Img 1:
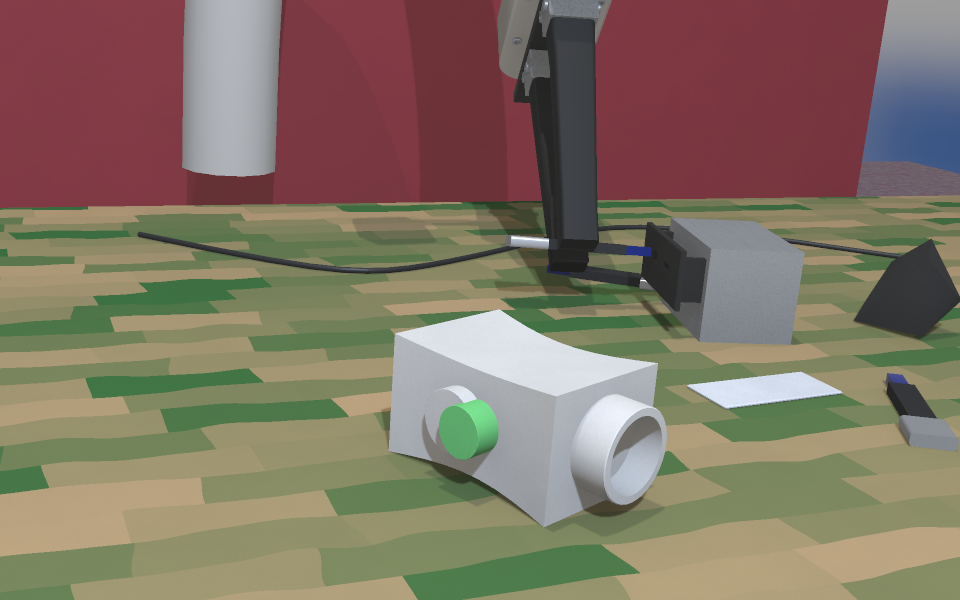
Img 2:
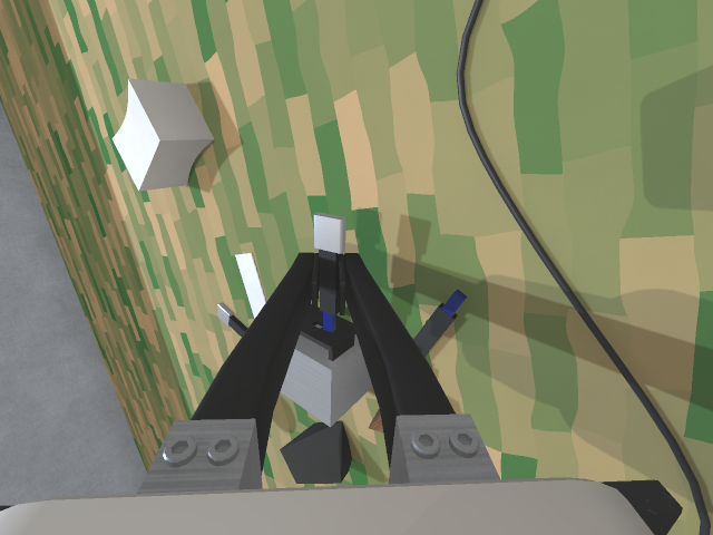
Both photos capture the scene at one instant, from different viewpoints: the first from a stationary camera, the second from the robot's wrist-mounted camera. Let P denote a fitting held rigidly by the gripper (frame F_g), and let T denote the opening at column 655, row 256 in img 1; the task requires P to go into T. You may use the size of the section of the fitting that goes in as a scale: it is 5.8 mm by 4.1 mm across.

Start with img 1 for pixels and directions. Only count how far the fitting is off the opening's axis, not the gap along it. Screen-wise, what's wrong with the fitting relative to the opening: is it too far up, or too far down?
It's too far up on the screen.
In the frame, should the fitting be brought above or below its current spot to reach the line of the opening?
Below
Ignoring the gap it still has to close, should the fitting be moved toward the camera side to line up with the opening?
Yes
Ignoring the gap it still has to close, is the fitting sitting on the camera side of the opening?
No
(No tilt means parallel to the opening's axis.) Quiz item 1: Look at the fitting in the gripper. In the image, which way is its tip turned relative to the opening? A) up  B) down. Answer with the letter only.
B
